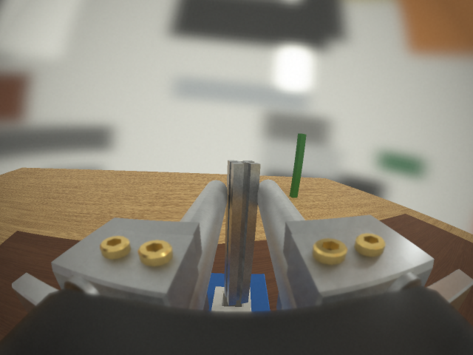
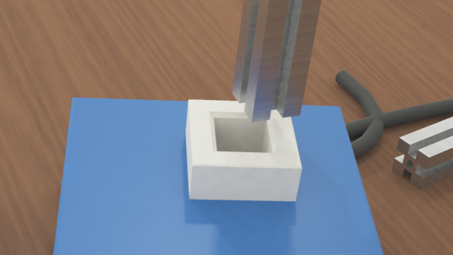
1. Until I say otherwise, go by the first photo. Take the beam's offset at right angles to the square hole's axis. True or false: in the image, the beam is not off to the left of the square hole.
True
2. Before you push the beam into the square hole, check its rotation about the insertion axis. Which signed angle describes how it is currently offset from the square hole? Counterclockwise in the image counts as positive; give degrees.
+17°
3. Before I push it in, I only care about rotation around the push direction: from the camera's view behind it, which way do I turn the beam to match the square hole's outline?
Clockwise
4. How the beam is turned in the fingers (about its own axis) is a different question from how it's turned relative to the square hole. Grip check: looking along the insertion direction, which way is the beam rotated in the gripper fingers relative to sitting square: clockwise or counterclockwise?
Counterclockwise
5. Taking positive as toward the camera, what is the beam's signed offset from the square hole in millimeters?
+6 mm
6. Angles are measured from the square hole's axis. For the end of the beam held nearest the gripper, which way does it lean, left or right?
right
